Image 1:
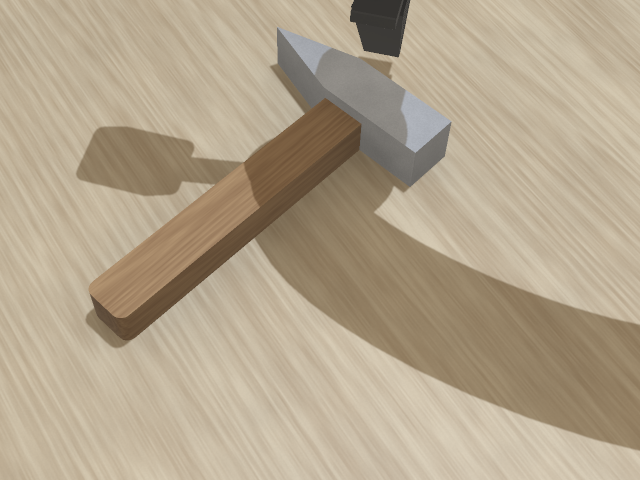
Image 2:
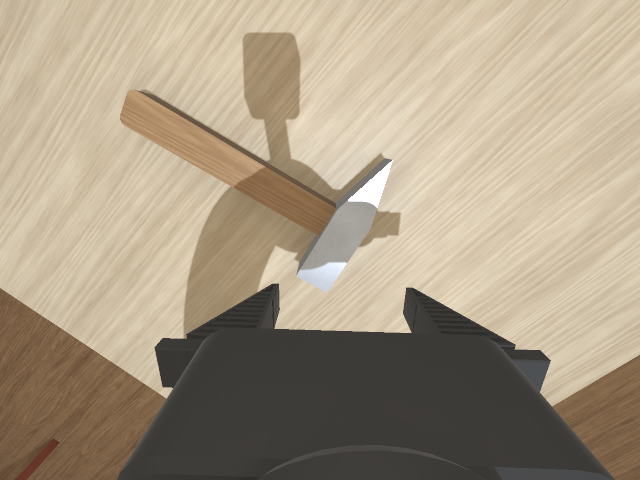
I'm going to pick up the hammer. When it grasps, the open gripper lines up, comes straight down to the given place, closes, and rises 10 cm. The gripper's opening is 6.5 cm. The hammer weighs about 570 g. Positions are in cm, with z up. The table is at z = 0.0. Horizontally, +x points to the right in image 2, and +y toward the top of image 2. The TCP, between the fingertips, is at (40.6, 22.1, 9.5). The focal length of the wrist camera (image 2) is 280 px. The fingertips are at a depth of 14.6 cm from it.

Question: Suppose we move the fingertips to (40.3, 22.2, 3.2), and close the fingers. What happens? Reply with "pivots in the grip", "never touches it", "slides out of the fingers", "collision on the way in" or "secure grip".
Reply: never touches it
